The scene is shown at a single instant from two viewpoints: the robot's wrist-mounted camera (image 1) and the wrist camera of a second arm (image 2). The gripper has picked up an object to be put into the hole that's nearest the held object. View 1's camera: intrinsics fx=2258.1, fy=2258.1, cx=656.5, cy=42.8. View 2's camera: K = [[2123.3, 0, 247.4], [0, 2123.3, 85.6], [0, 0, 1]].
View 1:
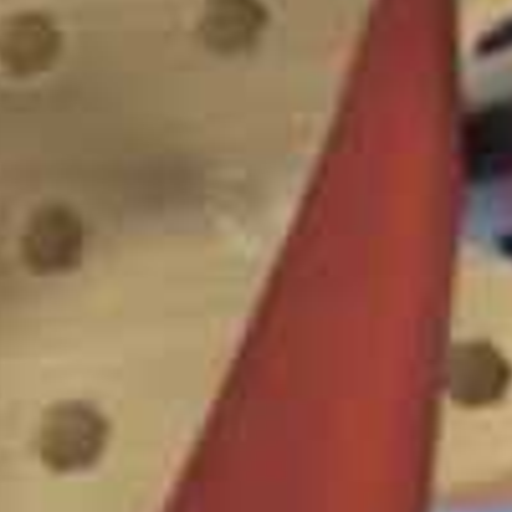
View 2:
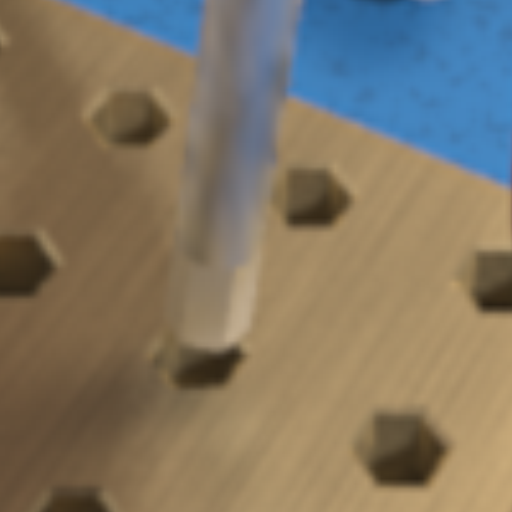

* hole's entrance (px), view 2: (199, 351)
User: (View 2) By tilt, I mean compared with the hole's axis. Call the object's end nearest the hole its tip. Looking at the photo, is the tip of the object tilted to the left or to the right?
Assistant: To the left.
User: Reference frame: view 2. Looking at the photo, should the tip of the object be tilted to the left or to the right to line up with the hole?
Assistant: To the right.
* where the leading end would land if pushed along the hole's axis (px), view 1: (248, 221)
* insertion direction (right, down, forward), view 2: [0.00, 0.67, 0.74]
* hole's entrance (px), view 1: (252, 210)
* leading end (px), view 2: (206, 326)
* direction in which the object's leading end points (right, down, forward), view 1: [-0.38, 0.13, 0.92]
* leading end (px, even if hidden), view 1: (248, 220)
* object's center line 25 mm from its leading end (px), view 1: (308, 204)
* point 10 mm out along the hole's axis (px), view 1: (251, 206)
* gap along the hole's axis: 5.1 mm
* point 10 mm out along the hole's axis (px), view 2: (197, 283)
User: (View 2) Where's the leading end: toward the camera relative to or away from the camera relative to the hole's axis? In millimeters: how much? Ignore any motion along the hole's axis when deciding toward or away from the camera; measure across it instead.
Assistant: 1.0 mm toward
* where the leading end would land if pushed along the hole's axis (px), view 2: (207, 360)
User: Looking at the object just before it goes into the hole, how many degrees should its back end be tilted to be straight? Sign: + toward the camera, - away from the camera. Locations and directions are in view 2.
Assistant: +11°
